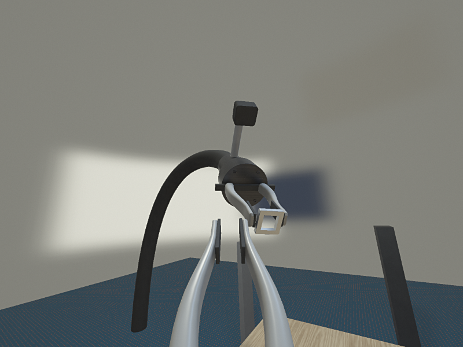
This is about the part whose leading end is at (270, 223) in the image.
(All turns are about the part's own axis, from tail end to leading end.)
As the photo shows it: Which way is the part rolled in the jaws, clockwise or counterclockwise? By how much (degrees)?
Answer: clockwise, 5.1°
